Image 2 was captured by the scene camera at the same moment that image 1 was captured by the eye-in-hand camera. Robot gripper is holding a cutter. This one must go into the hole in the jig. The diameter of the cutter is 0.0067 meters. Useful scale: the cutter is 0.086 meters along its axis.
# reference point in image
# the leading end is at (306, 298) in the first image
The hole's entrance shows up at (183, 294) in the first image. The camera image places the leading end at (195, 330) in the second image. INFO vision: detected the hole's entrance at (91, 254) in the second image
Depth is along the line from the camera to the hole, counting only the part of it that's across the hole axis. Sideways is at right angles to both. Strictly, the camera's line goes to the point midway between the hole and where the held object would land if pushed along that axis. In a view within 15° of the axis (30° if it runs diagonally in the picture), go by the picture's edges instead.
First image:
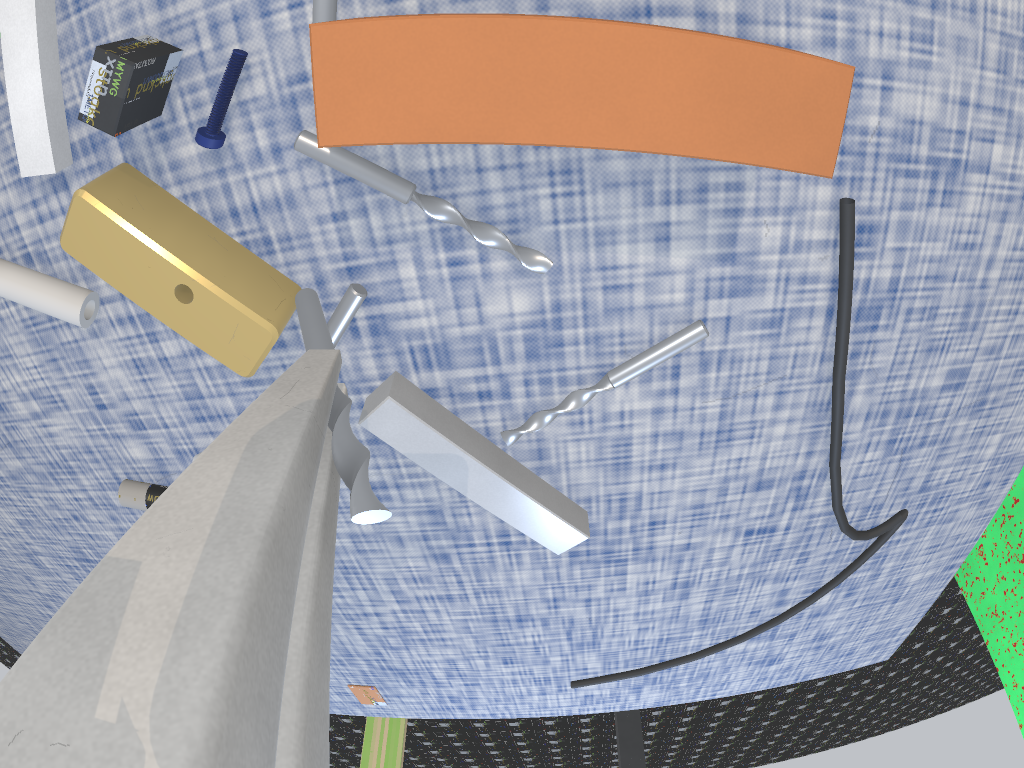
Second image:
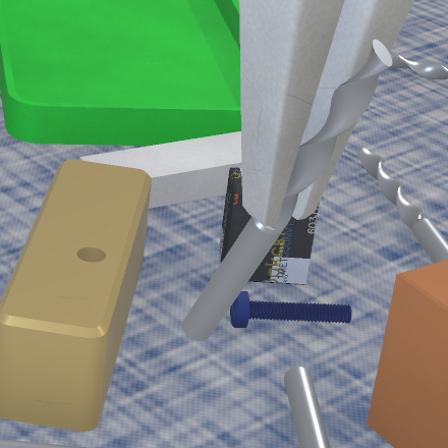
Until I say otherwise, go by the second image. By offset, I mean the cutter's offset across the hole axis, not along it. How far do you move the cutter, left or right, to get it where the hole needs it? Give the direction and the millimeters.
25.4 mm left
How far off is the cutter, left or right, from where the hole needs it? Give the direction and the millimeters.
25.4 mm right
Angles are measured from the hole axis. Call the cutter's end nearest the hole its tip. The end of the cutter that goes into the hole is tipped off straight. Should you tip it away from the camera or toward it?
toward
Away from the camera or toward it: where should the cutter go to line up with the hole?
Away from it
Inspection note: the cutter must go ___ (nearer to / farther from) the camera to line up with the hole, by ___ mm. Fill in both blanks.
Farther from, 34.9 mm
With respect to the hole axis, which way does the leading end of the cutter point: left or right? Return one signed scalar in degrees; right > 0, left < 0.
-17
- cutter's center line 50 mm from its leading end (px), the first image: (332, 393)
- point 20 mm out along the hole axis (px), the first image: (152, 329)
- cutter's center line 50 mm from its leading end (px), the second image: (294, 183)
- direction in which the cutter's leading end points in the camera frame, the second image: [-0.34, 0.64, 0.69]
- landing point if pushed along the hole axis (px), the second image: (193, 347)
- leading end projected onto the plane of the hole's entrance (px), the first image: (311, 290)
